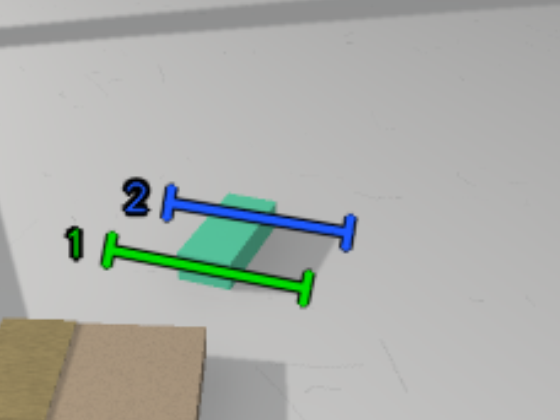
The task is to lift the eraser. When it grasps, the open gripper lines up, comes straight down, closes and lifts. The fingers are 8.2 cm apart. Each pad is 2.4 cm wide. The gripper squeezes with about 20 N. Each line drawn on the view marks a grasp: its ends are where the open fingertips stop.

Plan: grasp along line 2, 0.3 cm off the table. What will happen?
It's held firmly, and lifts cleanly.
